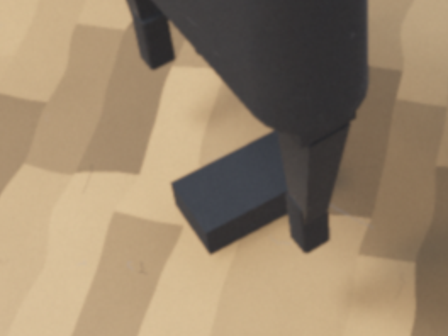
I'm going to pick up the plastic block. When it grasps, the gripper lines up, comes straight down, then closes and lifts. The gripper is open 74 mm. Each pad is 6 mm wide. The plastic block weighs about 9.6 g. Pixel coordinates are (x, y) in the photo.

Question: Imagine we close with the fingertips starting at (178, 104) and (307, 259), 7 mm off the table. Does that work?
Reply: Yes
